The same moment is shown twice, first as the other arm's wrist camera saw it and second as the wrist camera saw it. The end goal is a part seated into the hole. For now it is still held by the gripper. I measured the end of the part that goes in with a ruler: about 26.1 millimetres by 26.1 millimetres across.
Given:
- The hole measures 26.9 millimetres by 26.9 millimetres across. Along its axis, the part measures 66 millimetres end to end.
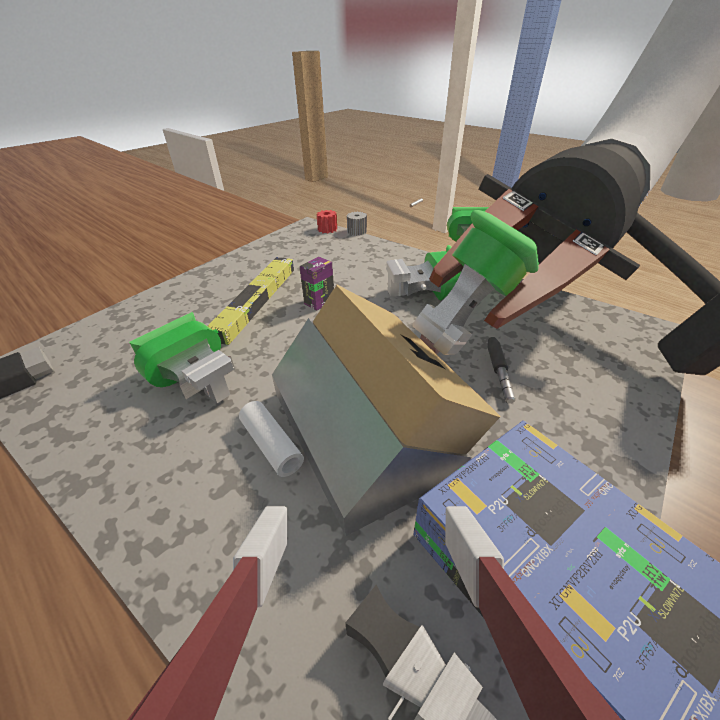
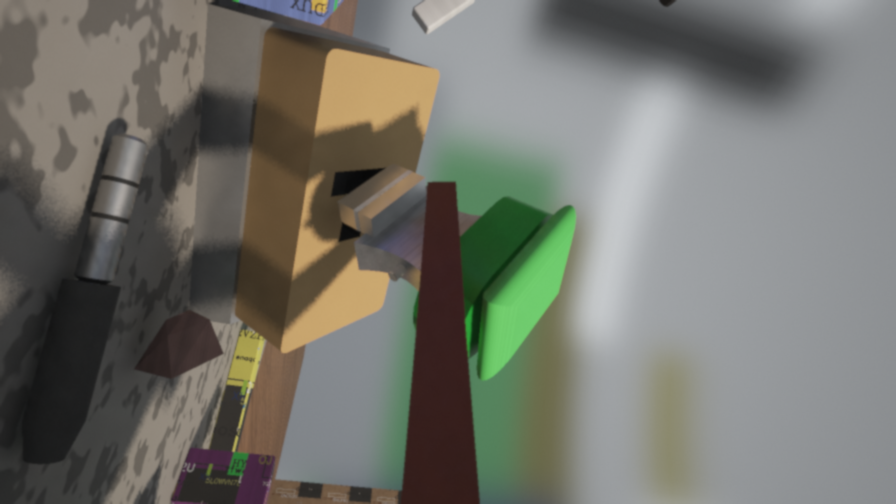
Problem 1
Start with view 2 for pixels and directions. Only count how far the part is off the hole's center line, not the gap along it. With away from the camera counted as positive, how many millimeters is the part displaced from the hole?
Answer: -3.0 mm

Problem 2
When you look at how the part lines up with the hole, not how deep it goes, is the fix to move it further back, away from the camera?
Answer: Yes

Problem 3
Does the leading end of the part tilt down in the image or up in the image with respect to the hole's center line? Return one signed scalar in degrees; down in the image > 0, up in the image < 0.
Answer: 1

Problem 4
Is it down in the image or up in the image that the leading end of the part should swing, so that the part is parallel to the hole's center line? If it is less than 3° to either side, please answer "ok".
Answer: ok

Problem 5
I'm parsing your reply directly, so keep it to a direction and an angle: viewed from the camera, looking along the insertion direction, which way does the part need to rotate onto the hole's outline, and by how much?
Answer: clockwise 25°

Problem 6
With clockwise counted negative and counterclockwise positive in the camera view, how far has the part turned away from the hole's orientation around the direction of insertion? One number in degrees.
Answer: +25°

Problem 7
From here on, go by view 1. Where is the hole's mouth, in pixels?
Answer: (418, 349)

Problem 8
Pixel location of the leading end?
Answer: (432, 340)

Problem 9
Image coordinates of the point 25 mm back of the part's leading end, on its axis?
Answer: (461, 302)

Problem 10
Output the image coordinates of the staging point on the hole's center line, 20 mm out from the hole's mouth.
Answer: (441, 320)

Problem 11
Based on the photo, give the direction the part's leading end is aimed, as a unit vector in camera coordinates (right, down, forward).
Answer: [-0.56, 0.77, 0.30]

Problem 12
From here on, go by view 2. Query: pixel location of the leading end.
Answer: (369, 212)

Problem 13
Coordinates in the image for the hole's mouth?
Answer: (356, 205)

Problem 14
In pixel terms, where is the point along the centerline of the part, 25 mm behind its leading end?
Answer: (427, 241)

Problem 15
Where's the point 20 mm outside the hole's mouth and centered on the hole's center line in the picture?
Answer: (399, 228)

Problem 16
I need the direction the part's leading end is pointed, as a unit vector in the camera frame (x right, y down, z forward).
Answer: [-0.81, -0.41, 0.41]

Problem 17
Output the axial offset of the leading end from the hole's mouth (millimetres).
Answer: 8.4

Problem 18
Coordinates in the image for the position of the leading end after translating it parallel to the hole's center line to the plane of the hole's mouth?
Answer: (351, 203)

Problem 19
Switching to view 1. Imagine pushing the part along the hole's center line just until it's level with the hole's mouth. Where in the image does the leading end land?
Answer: (422, 352)
